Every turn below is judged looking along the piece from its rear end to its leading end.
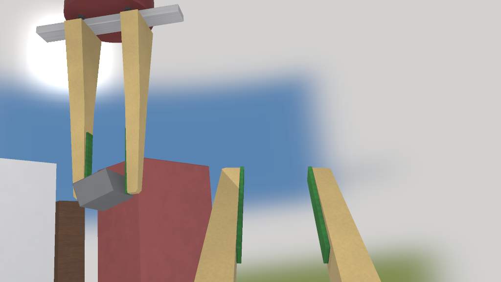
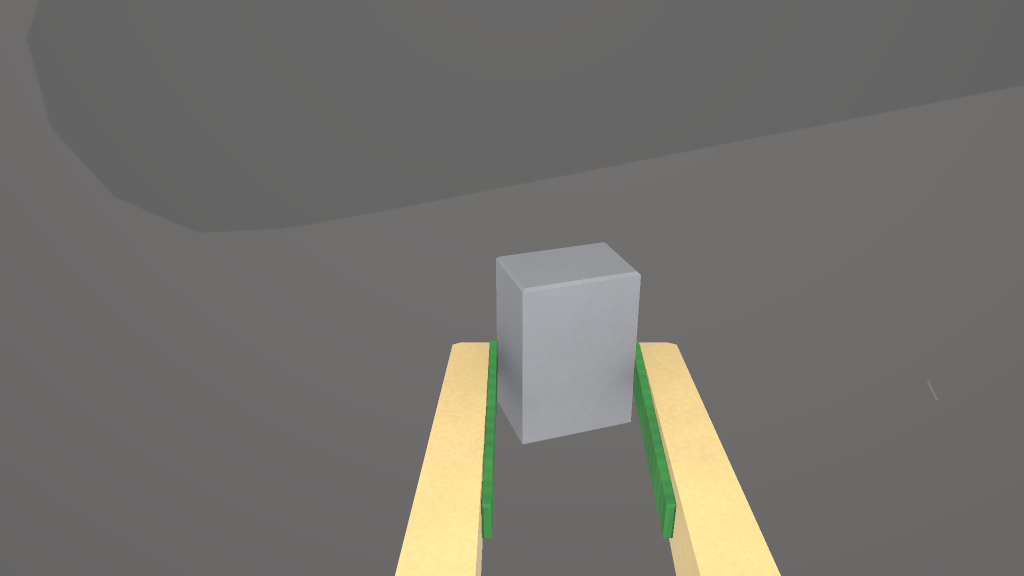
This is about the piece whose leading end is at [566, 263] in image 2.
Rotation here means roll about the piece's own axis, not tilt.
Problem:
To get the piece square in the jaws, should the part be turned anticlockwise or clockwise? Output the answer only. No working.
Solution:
Anticlockwise

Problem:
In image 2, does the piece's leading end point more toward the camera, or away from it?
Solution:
Toward
